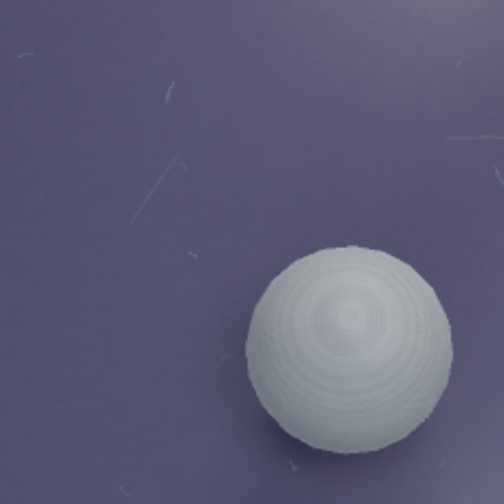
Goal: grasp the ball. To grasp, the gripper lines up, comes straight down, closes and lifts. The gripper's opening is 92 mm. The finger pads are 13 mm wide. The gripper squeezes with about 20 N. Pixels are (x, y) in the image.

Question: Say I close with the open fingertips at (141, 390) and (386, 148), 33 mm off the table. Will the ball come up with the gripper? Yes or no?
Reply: No
